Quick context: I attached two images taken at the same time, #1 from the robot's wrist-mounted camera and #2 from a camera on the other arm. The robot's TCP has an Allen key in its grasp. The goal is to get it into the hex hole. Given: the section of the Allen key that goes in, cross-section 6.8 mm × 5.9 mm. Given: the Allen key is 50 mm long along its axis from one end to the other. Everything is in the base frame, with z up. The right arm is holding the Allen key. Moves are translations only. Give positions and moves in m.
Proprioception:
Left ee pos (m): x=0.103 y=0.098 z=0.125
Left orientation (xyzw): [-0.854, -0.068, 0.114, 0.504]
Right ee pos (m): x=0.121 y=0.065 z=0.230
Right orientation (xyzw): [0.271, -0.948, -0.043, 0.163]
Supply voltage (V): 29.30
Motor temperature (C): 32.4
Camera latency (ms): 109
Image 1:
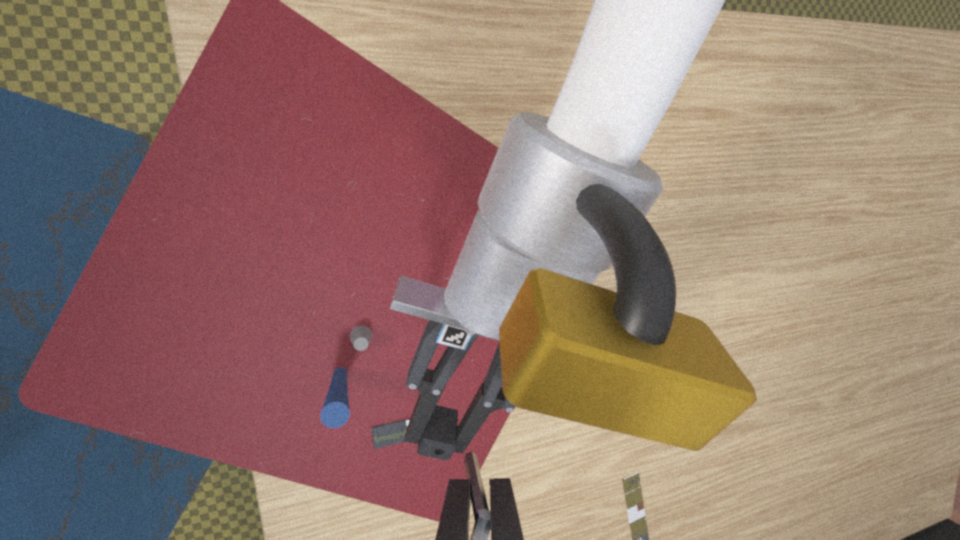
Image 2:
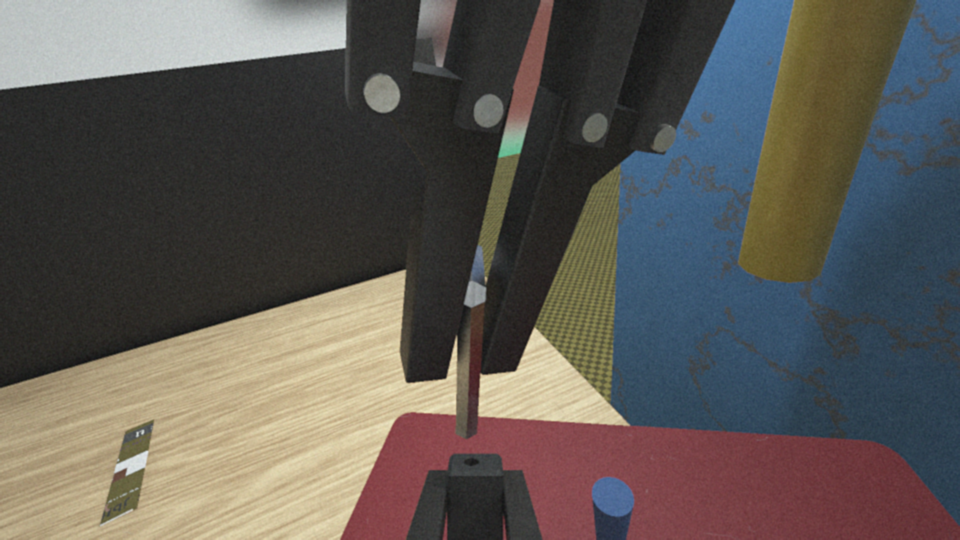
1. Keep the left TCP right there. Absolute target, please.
x=0.103 y=0.098 z=0.125
